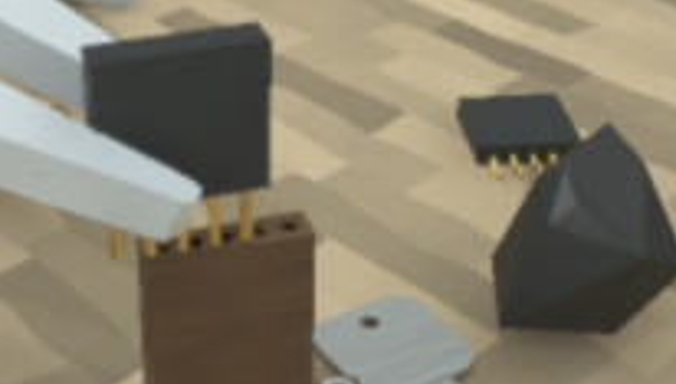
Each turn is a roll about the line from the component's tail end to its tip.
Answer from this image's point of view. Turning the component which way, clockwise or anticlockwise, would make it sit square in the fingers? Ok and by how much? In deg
clockwise, 30.0°
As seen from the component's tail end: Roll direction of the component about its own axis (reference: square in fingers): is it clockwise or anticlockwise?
anticlockwise
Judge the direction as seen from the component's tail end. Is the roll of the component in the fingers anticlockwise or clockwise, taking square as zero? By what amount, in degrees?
anticlockwise, 30.0°
